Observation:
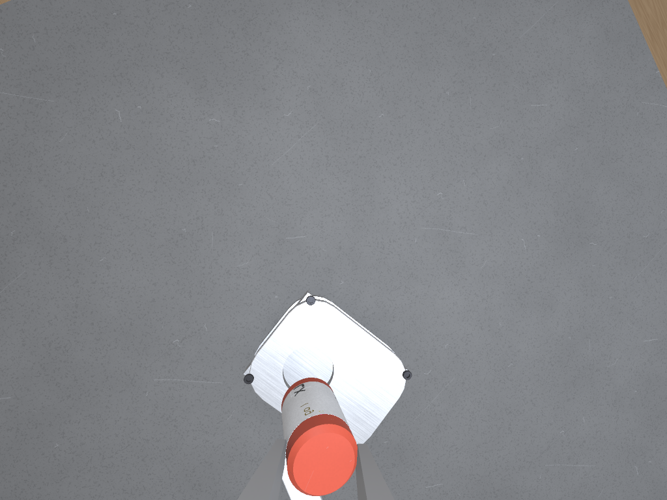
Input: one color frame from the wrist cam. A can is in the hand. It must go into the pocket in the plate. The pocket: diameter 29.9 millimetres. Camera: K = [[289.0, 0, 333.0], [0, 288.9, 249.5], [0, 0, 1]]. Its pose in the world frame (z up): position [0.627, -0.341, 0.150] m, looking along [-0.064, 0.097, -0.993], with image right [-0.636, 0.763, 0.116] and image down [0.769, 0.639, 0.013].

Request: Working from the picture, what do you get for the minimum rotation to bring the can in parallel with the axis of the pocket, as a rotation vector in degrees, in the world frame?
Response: [6, 4, 0]
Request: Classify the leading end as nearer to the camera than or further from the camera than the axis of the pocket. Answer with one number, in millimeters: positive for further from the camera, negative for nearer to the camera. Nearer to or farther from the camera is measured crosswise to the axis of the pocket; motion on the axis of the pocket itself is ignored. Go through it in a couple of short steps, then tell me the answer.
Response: Leading end at (308, 402), pocket at (308, 371)
Gap along the axis ≈ 21.6 mm
Pushed straight in, it lands at (307, 382)
Its miss has a component of 10.7 px further from the camera
Scale that way ≈ 1.7 px/mm
Offset = 10.7 / 1.7 = 6.3 mm
Final answer: 6.3
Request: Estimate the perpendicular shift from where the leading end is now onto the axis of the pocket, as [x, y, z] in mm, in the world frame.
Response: [-5.5, -3.4, 0.0]
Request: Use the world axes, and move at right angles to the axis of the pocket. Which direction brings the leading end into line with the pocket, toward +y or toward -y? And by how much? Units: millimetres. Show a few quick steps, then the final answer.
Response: Move to the right ≈ 1.2 mm, along [-0.68, 0.73, 0.00]
Move further from the camera ≈ -6.3 mm, along [0.73, 0.68, 0.00]
y: 1.2 × 0.73 + -6.3 × 0.68 = -3.4 mm
Final answer: 3.4 mm -y
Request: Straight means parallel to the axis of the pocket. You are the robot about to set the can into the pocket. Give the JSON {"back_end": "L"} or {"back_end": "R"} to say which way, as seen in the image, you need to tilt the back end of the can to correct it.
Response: {"back_end": "L"}
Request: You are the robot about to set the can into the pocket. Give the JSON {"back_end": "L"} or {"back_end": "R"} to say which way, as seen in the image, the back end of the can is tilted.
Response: {"back_end": "R"}
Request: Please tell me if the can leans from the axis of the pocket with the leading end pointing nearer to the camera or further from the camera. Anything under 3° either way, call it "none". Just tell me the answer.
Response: none
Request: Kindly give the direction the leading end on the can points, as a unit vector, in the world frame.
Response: [0.06, -0.10, -0.99]
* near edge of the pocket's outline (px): (306, 346)
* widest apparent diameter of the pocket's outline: 52 px
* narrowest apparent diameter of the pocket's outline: 49 px
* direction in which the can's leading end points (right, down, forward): [-0.23, -0.02, 0.97]
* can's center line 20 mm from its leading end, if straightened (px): (309, 426)
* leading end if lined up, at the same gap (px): (309, 389)
